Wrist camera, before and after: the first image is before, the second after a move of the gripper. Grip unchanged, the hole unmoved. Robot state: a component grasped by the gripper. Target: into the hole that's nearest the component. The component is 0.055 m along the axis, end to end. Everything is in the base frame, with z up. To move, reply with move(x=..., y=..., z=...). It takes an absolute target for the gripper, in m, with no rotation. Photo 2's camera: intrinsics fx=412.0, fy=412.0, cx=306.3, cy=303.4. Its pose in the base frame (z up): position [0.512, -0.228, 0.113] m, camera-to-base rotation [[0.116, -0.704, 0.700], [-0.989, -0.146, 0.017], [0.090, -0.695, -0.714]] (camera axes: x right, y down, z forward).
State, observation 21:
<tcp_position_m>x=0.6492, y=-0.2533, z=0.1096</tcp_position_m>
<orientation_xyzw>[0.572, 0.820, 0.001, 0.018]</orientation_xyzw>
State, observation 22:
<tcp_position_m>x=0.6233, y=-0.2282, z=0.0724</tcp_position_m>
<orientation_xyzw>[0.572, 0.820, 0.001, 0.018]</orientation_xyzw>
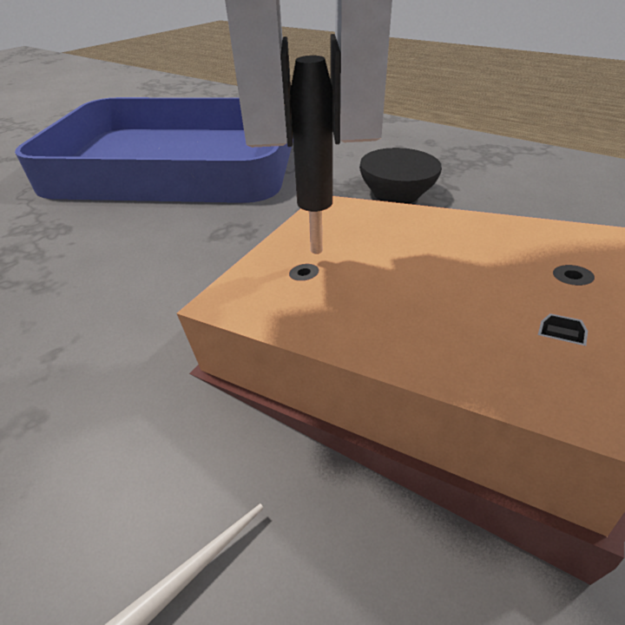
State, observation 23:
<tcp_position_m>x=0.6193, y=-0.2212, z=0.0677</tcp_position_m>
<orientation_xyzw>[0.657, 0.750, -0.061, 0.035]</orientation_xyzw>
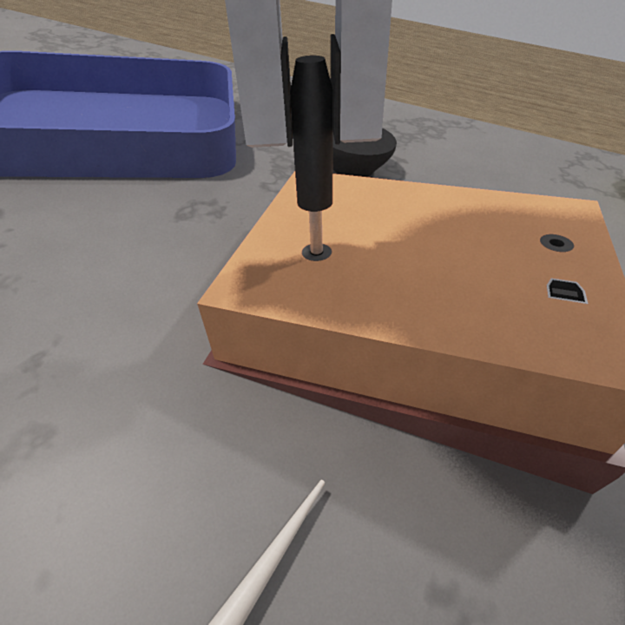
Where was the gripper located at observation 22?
x=0.6233, y=-0.2282, z=0.0724
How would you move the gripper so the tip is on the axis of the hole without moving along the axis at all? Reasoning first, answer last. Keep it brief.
Now at x=0.6193, y=-0.2212, z=0.0677
Move by x=0.0002, y=0.0000, z=0.0000
x: 0.6193 + 0.0002 = 0.6195
y: -0.2212 + 0.0000 = -0.2212
z: 0.0677 + 0.0000 = 0.0677
=> move(x=0.6195, y=-0.2212, z=0.0677)
